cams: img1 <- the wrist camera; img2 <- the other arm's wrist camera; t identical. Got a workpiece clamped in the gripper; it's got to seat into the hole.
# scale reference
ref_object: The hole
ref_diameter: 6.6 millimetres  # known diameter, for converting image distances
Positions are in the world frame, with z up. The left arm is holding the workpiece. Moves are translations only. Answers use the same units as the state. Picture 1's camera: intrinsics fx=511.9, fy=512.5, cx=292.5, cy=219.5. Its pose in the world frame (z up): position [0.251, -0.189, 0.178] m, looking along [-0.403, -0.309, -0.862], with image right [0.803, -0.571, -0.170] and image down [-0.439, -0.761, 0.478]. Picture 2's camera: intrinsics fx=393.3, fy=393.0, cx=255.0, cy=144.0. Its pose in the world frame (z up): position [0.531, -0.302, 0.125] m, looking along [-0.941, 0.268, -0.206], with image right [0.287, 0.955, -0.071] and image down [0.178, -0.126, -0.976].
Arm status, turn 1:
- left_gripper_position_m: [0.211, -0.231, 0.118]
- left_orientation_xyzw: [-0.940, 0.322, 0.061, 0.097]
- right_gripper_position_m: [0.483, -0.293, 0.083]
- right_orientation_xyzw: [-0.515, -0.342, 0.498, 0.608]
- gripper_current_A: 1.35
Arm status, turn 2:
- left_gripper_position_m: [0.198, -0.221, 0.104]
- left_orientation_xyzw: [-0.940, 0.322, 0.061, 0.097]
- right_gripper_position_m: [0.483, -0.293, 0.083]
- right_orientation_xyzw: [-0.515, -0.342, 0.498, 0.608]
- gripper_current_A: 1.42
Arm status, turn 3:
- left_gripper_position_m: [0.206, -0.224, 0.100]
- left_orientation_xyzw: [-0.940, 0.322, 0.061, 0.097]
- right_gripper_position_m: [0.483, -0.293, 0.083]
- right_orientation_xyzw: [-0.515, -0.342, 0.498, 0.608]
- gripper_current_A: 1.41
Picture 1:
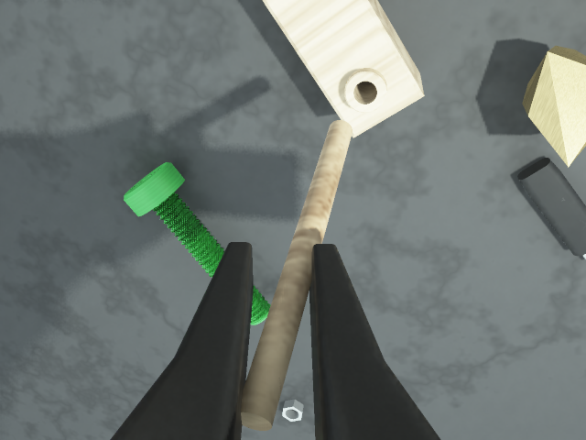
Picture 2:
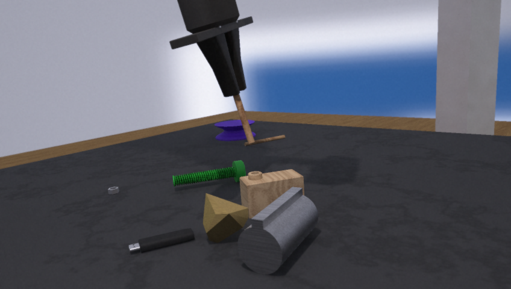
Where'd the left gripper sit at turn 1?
[0.211, -0.231, 0.118]
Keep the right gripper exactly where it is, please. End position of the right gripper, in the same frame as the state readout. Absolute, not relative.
[0.483, -0.293, 0.083]
